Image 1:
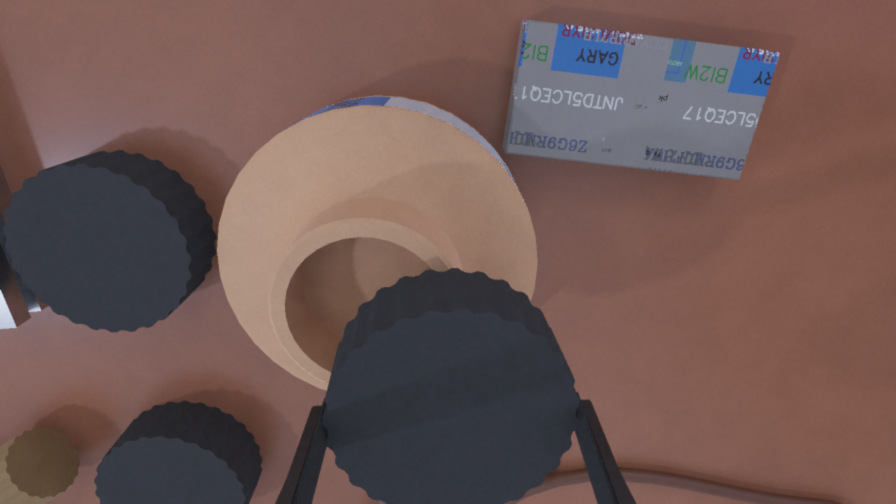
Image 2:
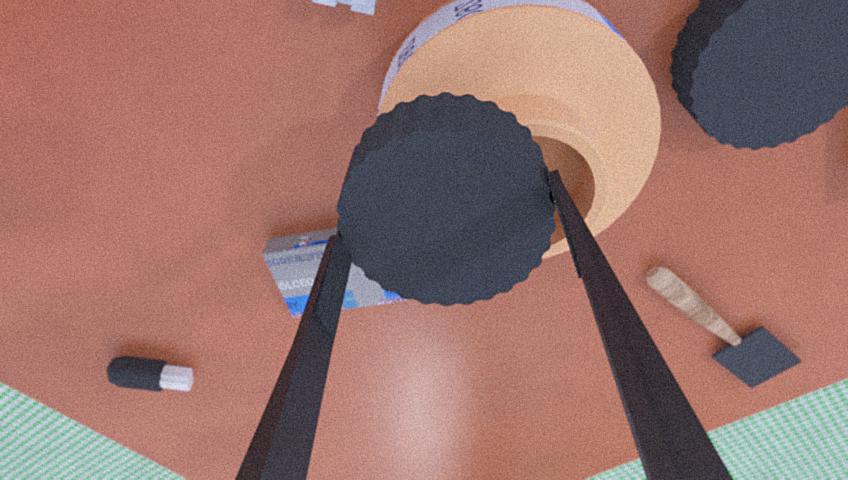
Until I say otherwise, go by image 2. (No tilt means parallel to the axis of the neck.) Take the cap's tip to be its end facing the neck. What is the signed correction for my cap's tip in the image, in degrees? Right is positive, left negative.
-2.7°
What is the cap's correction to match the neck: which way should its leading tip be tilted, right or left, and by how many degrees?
Left, 2.7 degrees
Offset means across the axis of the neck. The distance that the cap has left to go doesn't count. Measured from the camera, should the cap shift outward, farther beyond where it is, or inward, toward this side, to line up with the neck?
Outward
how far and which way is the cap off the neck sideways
24 mm left
